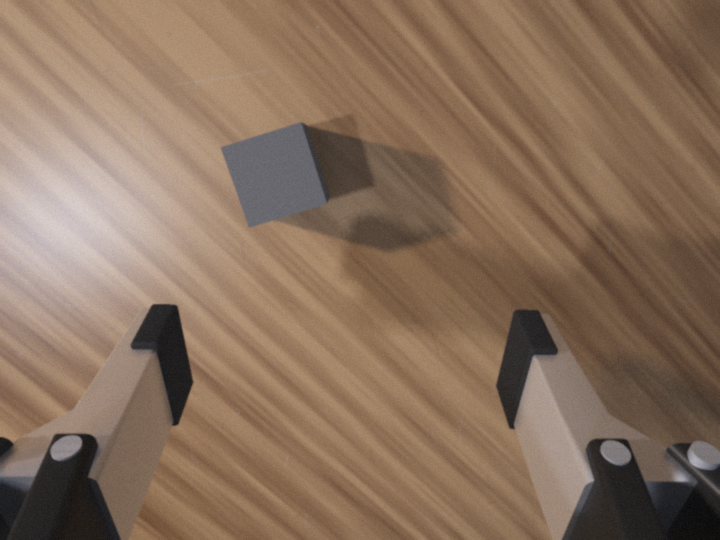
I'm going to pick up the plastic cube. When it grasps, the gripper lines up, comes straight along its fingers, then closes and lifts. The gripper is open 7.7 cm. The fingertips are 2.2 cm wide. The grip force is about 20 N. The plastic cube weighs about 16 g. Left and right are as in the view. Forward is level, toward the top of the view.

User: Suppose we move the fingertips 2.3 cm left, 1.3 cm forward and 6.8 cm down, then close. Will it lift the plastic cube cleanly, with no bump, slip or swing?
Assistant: No.

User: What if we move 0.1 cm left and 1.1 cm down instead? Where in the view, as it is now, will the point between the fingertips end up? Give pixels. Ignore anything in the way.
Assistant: [341, 332]

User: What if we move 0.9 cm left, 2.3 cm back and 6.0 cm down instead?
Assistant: [324, 346]

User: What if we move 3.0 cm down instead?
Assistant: [347, 309]
